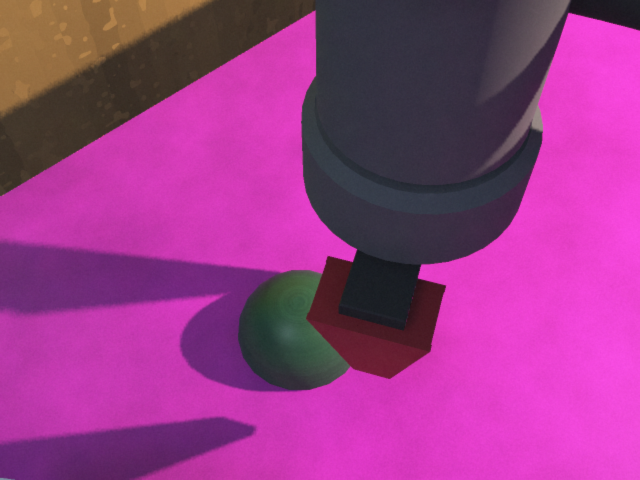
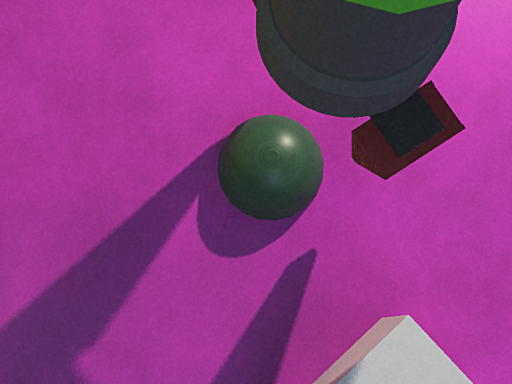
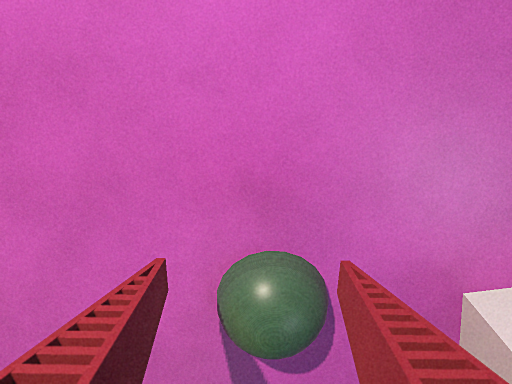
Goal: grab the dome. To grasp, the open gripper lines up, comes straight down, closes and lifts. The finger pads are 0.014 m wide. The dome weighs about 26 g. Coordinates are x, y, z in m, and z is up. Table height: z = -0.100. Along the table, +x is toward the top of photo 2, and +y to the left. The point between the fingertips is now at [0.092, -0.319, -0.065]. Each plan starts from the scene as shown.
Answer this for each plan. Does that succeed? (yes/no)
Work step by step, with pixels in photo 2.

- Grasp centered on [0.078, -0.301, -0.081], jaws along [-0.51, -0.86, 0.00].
Open fingertips: [231, 100] and [342, 165]
Their height above the table: 0.019 m
Way in: clear.
The fingers overlap it by 0.007 m from their tips.
They meet a corner or a slope.
That's too steep for friction to hold.
Answer: no

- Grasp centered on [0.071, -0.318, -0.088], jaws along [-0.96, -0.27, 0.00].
Open fingertips: [302, 90] and [339, 209]
Their height above the table: 0.012 m
Way in: clear.
The fingers overlap it by 0.007 m from their tips.
They meet a corner or a slope.
That's too steep for friction to hold.
Answer: no
